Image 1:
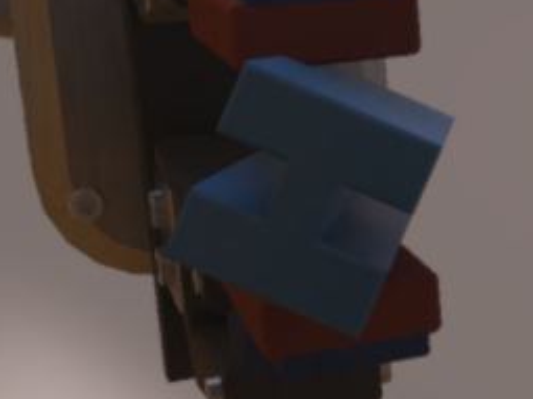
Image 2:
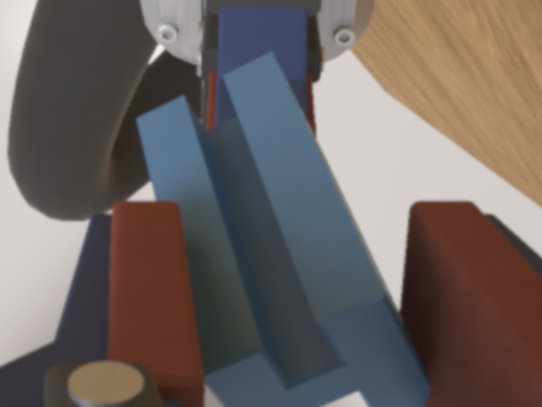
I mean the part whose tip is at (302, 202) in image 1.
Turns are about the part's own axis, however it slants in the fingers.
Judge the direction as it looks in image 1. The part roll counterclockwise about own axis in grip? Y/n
No

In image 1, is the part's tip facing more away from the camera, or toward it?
Toward

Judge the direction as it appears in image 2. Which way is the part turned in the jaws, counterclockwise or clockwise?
Counterclockwise
